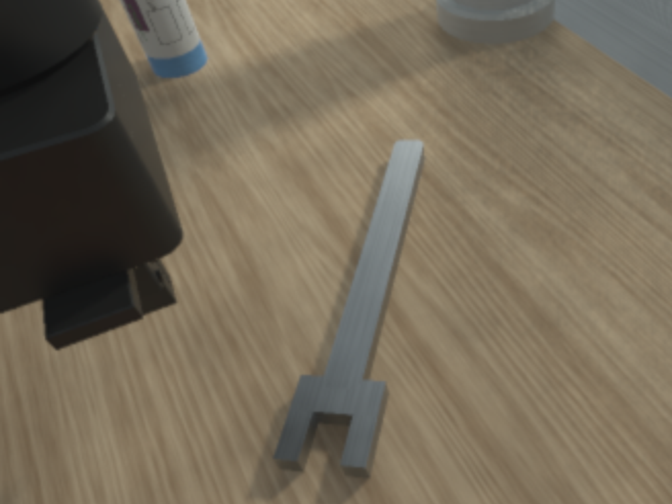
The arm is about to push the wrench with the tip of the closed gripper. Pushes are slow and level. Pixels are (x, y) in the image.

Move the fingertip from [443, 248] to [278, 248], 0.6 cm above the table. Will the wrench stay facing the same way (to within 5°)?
No
